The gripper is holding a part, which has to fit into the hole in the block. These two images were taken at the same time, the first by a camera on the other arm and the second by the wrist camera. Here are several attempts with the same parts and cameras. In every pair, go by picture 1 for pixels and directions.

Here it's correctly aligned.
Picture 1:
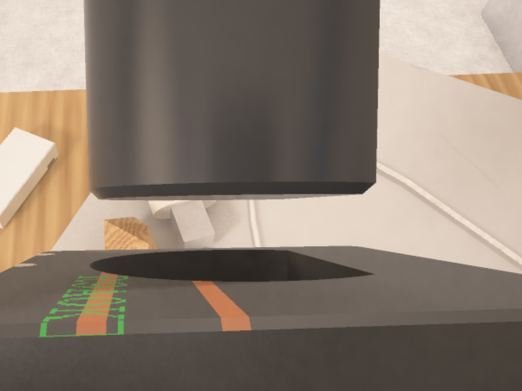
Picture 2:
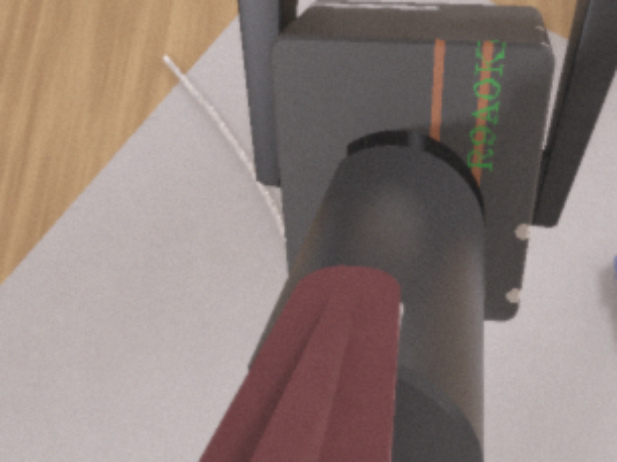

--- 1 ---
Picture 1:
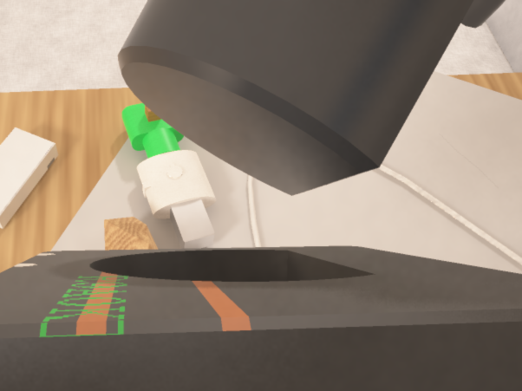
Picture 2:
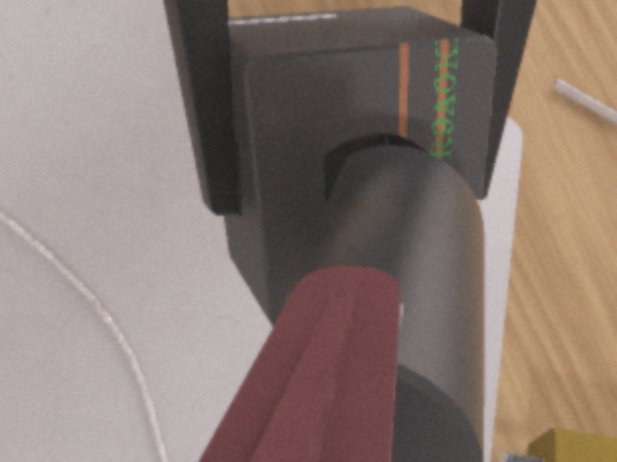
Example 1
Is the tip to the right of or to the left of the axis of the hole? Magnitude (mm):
right, 1 mm
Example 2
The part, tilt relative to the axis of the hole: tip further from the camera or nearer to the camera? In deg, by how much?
nearer, 7°
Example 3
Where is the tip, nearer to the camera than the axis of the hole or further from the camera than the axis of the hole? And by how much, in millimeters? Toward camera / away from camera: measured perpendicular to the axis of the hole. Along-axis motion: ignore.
nearer, 2 mm
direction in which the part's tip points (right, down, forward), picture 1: [-0.48, 0.87, 0.03]
